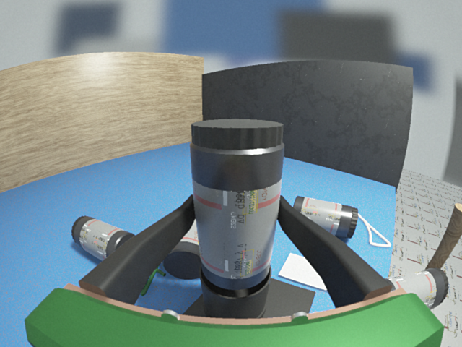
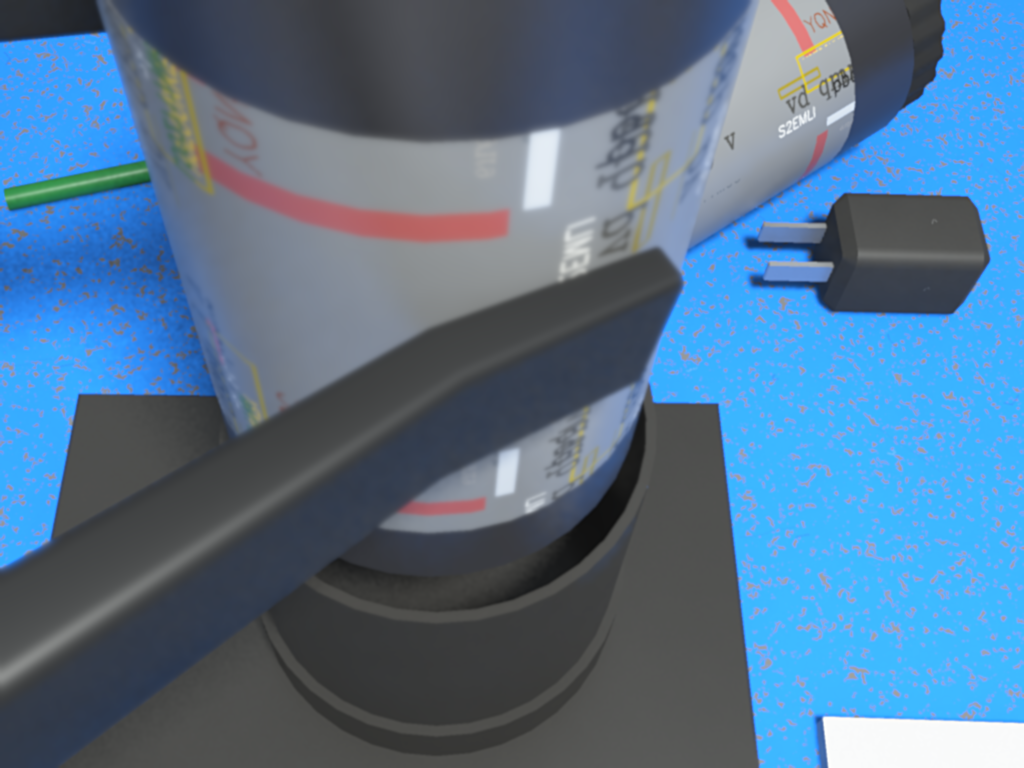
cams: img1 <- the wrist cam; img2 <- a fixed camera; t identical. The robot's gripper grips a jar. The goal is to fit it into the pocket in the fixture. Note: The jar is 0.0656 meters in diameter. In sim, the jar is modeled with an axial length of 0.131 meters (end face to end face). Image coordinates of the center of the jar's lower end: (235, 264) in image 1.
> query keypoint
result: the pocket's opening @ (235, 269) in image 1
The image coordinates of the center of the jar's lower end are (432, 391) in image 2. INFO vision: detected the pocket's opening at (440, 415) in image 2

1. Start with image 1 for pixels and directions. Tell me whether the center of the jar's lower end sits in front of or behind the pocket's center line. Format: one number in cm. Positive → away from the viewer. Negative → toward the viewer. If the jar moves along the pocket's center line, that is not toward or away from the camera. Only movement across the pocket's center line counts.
-0.14
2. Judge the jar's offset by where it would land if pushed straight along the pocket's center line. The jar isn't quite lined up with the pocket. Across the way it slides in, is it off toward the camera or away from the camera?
toward
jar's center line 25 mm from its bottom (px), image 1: (235, 245)
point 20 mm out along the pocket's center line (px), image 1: (235, 255)
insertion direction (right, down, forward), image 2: [-0.05, 0.51, 0.86]
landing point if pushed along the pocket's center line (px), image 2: (433, 418)
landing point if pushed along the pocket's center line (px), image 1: (235, 270)
